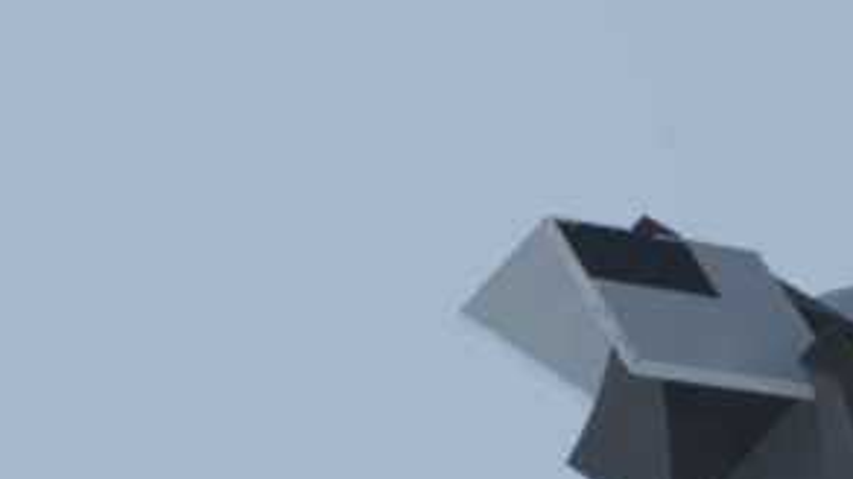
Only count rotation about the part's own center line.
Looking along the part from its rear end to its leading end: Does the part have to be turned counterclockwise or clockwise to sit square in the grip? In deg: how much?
Clockwise, 19°
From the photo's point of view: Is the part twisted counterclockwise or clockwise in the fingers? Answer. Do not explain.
Clockwise
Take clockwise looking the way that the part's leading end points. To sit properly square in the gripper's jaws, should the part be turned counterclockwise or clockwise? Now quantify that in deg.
Clockwise, 19°
